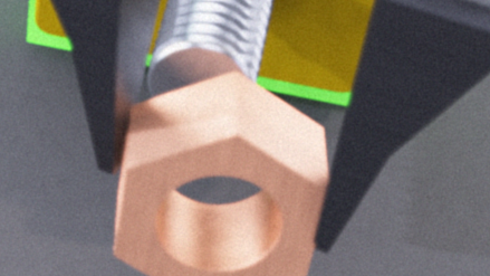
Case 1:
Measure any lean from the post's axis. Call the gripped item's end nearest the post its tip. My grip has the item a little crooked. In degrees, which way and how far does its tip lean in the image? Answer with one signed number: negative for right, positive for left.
8°
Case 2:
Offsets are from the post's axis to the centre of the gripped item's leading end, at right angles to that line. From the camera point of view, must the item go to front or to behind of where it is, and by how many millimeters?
To behind, 0.8 mm
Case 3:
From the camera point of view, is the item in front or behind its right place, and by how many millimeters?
In front, 0.8 mm
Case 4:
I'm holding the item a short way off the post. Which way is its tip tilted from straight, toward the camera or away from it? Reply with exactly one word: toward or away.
away
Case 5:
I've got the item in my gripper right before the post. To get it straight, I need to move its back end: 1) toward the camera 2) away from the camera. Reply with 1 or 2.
2
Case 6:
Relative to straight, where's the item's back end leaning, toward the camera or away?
It's leaning toward the camera.
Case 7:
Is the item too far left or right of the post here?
right
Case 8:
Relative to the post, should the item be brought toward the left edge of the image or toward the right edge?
It should be brought toward the left edge.
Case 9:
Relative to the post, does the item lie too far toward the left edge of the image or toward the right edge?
It lies too far toward the right edge.
